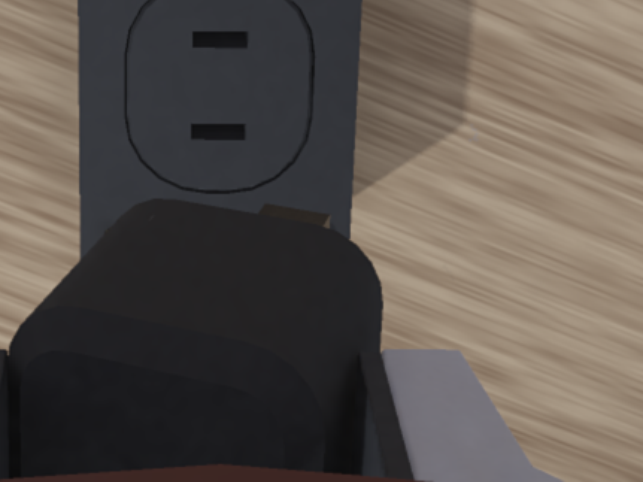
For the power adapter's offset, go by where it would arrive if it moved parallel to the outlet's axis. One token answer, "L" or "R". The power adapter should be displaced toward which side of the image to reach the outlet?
L
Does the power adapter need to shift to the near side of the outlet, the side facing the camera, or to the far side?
near
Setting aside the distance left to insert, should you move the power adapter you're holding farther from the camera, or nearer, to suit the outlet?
Nearer
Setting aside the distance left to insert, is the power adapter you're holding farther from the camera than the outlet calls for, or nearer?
Farther
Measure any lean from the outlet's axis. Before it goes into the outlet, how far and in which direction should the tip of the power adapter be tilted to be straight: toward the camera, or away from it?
4° toward the camera
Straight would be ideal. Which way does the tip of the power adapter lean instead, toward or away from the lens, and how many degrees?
Away from the lens, 4°
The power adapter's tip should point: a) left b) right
a
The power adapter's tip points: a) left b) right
b
